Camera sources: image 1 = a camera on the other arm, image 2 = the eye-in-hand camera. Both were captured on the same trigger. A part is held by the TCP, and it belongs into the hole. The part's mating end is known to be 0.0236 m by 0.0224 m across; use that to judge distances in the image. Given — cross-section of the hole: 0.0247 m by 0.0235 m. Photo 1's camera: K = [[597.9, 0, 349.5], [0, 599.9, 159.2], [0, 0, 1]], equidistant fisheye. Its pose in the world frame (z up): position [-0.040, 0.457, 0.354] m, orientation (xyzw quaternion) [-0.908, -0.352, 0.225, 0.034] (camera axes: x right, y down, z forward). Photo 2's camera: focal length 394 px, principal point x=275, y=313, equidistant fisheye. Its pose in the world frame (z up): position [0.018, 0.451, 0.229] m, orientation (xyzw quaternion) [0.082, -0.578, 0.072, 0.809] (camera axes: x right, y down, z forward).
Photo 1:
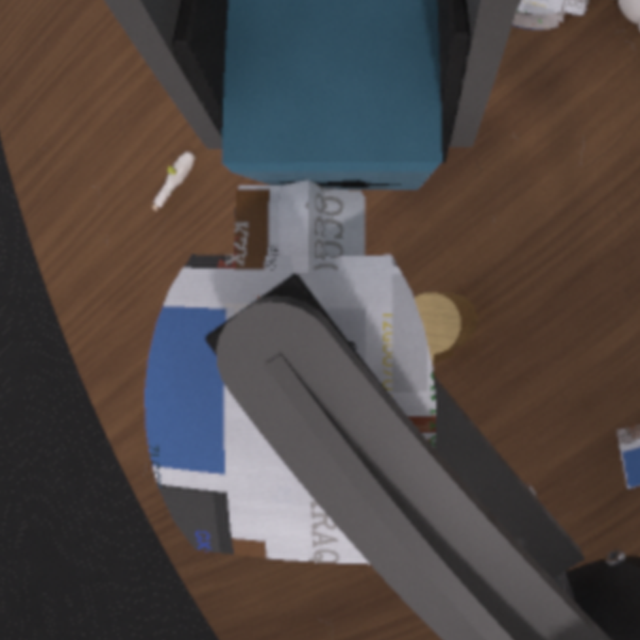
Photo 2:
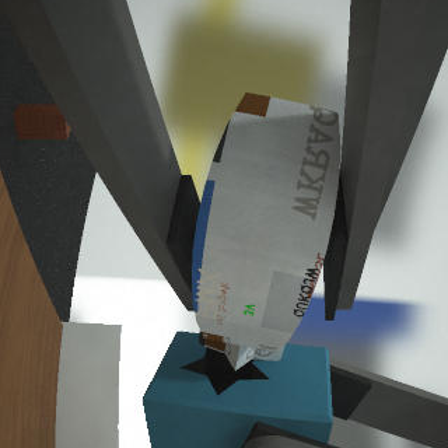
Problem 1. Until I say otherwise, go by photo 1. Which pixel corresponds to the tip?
x=298, y=192

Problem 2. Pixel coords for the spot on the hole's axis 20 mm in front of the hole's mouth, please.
x=340, y=289

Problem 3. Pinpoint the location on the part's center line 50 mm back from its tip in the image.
x=296, y=459

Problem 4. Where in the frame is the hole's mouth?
x=340, y=184

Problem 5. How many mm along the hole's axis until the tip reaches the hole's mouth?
1.6 mm

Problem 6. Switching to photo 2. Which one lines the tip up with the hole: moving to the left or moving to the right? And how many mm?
Left, 3.8 mm

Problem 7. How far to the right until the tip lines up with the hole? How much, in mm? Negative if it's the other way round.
-3.8

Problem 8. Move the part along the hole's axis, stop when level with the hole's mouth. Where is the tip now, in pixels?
x=240, y=350

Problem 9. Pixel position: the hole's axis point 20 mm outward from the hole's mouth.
x=228, y=300

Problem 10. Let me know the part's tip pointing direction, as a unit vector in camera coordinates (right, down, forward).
[-0.21, 0.84, 0.50]

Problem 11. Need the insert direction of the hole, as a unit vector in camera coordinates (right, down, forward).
[-0.08, 0.86, 0.50]

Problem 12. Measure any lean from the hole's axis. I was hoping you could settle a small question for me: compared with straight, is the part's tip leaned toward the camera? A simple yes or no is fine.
No

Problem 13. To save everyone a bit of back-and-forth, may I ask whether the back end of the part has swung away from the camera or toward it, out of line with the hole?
Toward

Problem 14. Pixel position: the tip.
x=240, y=345

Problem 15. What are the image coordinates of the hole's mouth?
x=226, y=364

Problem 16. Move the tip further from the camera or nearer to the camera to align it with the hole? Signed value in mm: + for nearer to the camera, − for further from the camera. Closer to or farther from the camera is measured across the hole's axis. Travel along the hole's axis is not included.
7.2

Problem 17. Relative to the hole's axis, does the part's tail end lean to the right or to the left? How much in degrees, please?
Right, 7.2°

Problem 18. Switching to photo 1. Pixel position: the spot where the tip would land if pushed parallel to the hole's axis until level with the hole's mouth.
x=298, y=183

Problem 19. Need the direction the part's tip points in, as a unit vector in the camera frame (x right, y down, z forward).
[0.00, -0.97, 0.23]

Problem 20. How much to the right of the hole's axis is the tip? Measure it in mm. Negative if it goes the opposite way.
-7.9

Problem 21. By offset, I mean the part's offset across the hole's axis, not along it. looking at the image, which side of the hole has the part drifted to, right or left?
left
